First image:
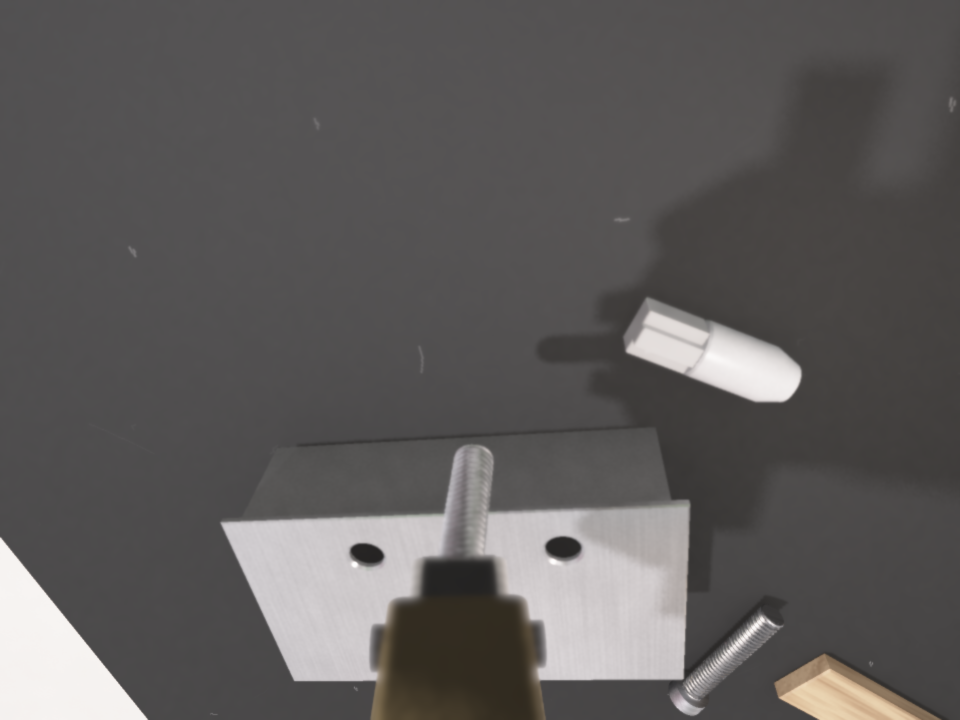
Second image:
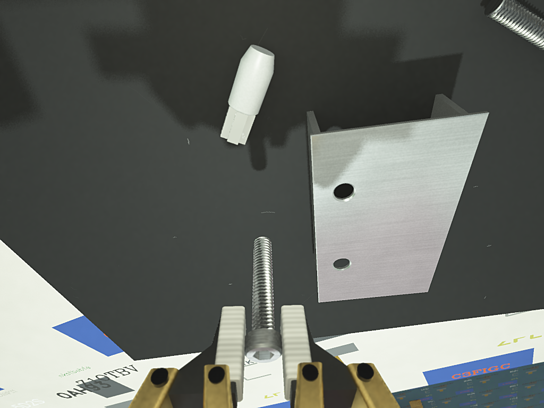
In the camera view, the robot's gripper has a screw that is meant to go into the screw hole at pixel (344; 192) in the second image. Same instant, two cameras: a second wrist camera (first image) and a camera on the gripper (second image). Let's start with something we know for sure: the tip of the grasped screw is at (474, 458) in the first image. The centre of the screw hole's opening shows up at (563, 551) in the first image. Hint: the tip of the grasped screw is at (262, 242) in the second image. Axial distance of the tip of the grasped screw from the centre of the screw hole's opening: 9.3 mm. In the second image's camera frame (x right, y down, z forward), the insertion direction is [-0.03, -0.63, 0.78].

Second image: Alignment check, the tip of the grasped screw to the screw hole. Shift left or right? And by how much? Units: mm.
39 mm right
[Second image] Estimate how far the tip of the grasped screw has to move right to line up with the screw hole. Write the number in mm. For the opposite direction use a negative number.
+39
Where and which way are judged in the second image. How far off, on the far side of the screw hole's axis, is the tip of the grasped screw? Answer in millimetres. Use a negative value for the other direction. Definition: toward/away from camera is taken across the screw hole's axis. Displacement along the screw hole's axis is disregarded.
+13
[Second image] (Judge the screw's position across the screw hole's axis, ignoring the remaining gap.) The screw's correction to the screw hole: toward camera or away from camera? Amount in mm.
Toward camera, 13 mm.
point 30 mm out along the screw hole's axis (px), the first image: (566, 666)
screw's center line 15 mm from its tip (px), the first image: (466, 512)
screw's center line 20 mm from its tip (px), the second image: (262, 278)
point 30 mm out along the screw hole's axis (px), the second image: (362, 243)
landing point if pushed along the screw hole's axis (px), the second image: (262, 227)
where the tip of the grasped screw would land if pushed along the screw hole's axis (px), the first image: (477, 429)
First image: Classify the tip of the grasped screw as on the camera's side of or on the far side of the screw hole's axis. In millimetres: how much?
36 mm to the camera's side
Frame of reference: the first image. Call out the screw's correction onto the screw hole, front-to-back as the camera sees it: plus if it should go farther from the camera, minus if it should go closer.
+36 mm
